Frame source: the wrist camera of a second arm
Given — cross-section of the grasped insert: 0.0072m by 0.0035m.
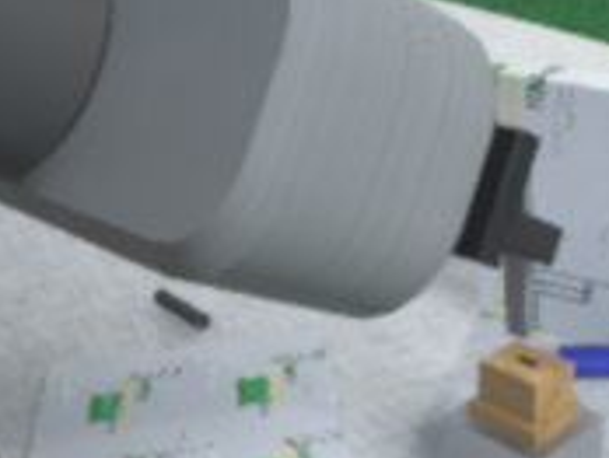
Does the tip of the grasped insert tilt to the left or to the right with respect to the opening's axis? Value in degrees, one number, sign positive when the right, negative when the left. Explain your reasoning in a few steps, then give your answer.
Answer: Tip at (519,333)
20 mm back along its center line: (518,267)
If it were straight, that would be at (521,268)
The difference has a component of 2.9 px to the left
At about 3.76 px/mm, that's 2.9 / 3.76 = 0.8 mm
Its tail end leans asin(0.8 / 20) = 2° that way, so its tip points to the right
So: 2
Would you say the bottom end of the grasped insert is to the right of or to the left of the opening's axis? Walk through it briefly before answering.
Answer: Tip at (519,333), opening at (526,361)
Gap along the axis ≈ 6.1 mm
Pushed straight in, it lands at (519,352)
Its miss has a component of 7.3 px to the left
Scale that way ≈ 3.63 px/mm
Offset = 7.3 / 3.63 = 2.0 mm
So: left
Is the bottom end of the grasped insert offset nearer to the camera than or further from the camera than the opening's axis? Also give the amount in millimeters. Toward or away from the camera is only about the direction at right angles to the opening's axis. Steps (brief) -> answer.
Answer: Tip at (519,333), opening at (526,361)
Gap along the axis ≈ 6.1 mm
Pushed straight in, it lands at (519,352)
Its miss has a component of 8.2 px further from the camera
Scale that way ≈ 1.84 px/mm
Offset = 8.2 / 1.84 = 4.5 mm
So: further, 4.5 mm
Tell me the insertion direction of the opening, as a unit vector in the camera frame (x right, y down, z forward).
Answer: [-0.01, 0.86, 0.51]
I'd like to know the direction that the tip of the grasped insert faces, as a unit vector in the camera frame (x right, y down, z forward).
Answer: [0.02, 0.87, 0.49]
